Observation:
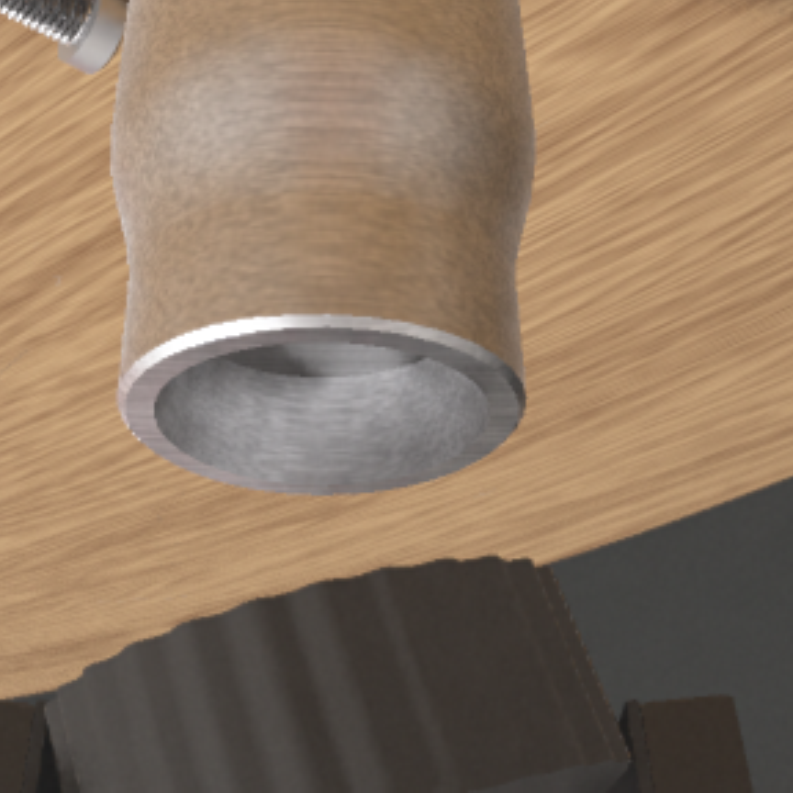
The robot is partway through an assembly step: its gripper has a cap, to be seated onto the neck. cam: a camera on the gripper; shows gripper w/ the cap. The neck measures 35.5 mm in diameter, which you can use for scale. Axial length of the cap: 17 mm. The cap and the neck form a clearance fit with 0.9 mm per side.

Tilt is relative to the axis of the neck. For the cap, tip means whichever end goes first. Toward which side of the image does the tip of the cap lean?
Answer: Left
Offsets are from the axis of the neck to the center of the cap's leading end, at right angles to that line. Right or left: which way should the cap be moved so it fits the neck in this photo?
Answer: right
